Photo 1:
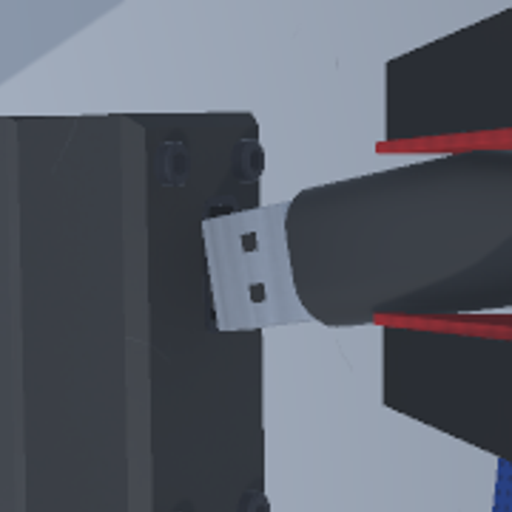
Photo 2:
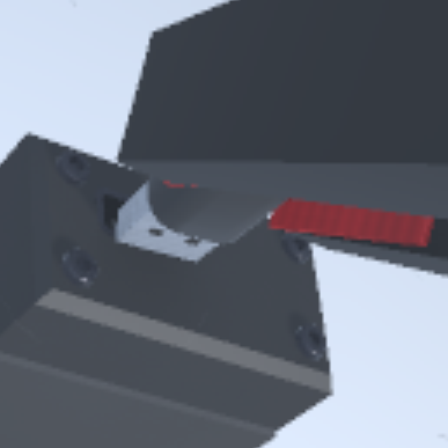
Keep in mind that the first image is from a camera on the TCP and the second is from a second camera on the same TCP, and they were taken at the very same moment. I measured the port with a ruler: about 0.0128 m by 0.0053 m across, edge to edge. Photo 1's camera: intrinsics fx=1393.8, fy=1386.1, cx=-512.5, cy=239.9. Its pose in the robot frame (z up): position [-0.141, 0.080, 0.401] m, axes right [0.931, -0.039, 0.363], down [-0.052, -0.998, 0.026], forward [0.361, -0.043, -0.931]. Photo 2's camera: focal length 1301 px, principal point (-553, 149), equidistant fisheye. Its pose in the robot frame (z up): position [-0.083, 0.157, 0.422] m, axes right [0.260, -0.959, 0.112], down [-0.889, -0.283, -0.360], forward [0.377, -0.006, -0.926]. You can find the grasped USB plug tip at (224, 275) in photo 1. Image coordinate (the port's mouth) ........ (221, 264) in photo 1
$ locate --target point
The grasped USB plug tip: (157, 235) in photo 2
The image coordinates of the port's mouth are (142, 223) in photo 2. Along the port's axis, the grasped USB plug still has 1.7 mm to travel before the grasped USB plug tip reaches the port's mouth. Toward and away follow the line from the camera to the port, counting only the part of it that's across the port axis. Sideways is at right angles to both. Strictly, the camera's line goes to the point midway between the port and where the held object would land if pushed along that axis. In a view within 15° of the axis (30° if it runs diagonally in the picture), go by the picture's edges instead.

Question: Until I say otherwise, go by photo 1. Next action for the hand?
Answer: Tilt the grasped USB plug's tail end 10.1 degrees down in the image and 15.0 degrees farther from the camera, pivoting on its tip. Roll it 3.2 degrees counterclockwise, as seen from its tail end. Move the grasped USB plug 1.2 mm up in the image and 2.7 mm farther from the camera. Then guide it straight in.
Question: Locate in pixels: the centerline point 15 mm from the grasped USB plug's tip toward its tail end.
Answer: (351, 252)
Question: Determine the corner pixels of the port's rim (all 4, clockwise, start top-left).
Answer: (207, 206), (233, 204), (235, 320), (209, 324)
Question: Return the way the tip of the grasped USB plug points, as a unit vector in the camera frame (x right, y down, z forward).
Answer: [-0.34, 0.17, 0.93]
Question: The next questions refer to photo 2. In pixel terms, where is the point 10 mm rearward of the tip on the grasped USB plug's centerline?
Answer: (189, 207)
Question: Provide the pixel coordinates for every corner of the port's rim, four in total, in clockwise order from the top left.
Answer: (102, 193), (178, 219), (182, 252), (104, 226)
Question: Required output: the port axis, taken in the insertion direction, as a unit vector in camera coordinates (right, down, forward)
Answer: [-0.17, 0.56, 0.81]
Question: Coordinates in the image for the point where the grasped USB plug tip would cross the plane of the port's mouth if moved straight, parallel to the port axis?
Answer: (150, 242)
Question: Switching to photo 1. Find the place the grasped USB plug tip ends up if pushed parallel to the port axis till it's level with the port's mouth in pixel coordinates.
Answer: (208, 274)
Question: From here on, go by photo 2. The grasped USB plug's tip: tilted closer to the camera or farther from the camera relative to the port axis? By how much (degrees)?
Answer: 17.9 degrees farther
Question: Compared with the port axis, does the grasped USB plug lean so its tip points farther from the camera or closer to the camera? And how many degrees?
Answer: 17.9 degrees farther
